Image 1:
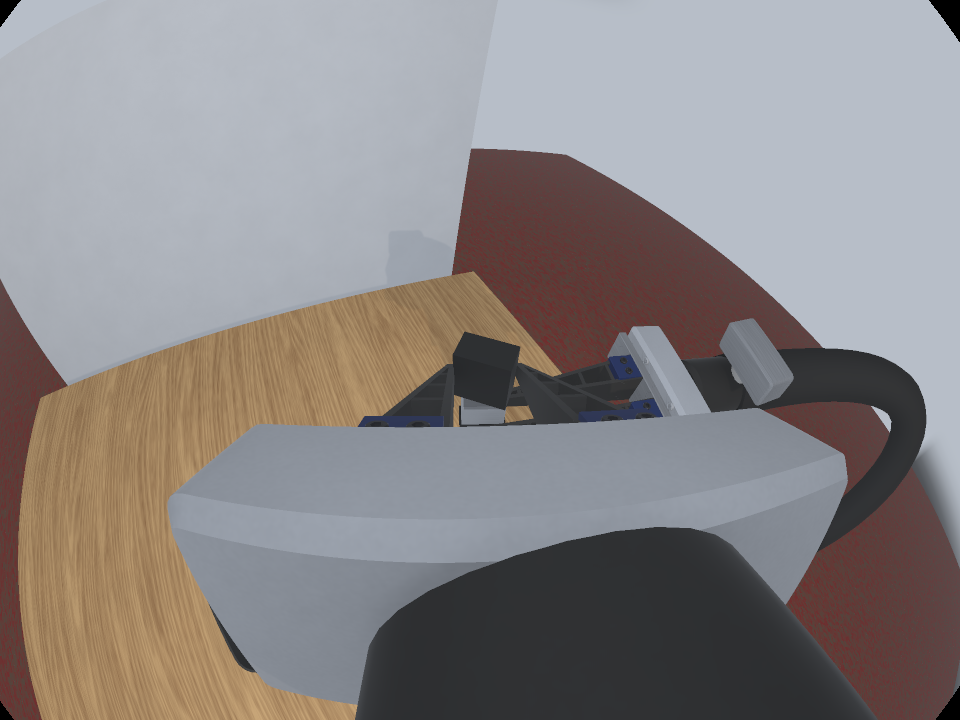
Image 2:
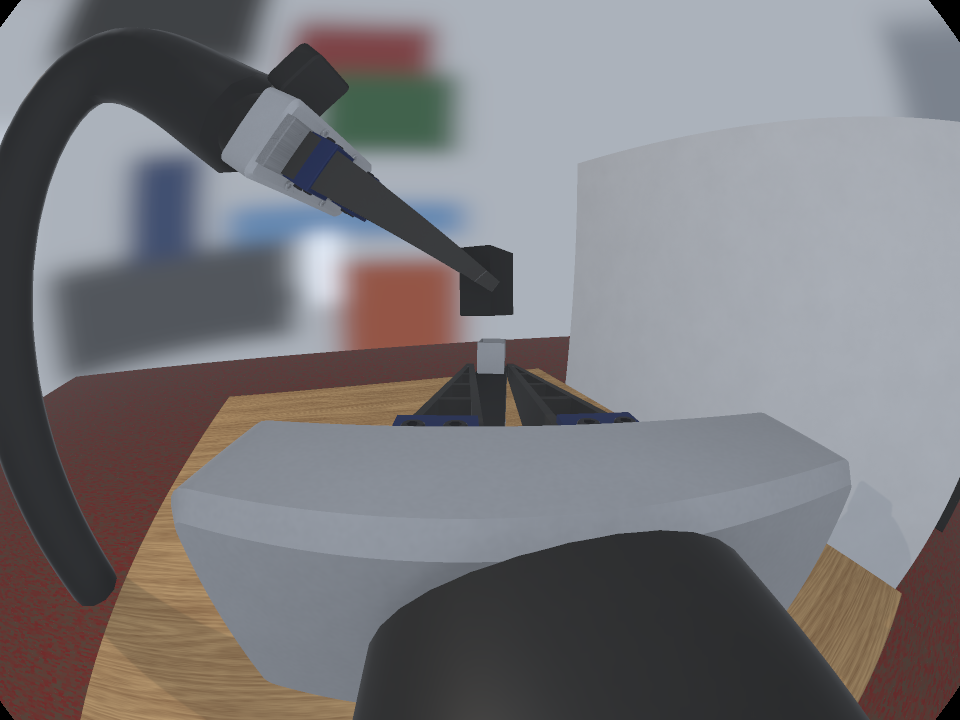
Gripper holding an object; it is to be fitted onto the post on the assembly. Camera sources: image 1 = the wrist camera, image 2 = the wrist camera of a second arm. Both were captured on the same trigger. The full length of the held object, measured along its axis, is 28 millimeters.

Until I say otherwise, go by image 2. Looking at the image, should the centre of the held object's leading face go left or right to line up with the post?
Right
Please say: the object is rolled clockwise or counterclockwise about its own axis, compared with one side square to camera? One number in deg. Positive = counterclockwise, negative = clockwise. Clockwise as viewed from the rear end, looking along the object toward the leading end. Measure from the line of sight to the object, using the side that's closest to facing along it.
-25
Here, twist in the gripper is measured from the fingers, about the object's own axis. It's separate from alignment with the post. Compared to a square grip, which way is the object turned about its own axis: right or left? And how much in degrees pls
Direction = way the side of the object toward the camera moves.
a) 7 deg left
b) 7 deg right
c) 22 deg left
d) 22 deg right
c
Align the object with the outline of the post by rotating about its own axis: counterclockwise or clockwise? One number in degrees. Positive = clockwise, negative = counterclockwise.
-22
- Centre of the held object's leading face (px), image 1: [484, 391]
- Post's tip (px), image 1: [483, 401]
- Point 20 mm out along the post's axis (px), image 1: [484, 375]
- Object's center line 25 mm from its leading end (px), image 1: [486, 355]
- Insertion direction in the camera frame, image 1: [-0.02, 0.66, 0.75]
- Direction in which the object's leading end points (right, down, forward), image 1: [-0.02, 0.64, 0.77]
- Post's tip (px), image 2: [492, 340]
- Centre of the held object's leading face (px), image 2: [487, 315]
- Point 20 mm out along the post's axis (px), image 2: [493, 294]
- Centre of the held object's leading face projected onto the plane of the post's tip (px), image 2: [487, 340]
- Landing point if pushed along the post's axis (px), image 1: [483, 404]
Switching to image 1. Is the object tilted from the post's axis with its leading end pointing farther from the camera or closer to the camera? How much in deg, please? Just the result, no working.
Farther, 1 deg
